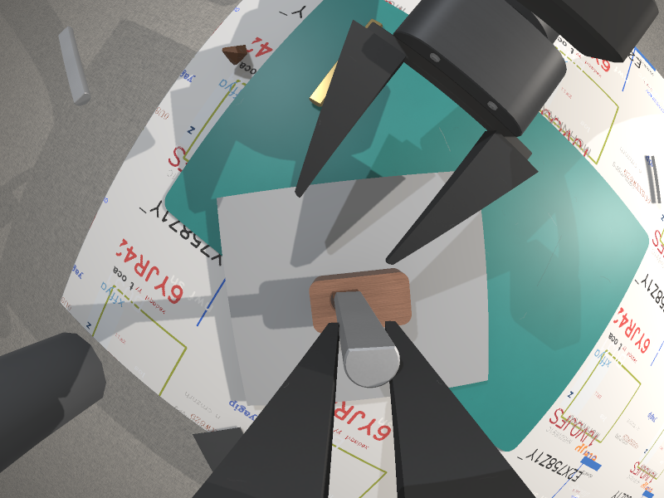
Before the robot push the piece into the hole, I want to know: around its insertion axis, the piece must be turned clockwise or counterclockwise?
Counterclockwise

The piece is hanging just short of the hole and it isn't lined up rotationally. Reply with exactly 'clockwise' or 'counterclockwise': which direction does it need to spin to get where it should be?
counterclockwise

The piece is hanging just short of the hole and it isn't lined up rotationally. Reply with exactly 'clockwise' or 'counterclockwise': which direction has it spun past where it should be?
clockwise

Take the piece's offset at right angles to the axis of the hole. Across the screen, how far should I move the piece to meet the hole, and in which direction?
1.8 mm to the left

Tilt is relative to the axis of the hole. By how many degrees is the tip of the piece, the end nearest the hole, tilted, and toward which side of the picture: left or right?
3.5° to the left

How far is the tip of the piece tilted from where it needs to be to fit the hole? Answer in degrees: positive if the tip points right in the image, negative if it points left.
-3.5°
